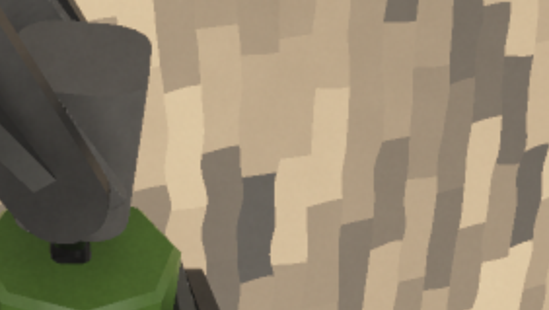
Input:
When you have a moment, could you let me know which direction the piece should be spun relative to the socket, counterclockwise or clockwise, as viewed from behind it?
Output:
Counterclockwise

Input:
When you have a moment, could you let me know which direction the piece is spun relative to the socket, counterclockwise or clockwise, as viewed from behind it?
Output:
Clockwise

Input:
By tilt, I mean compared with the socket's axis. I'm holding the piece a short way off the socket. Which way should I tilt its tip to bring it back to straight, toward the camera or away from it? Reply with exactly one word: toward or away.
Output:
toward

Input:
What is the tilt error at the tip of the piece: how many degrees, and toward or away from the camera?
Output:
2.8° away from the camera

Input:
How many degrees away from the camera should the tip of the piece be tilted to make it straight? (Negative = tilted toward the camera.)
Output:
-2.8°
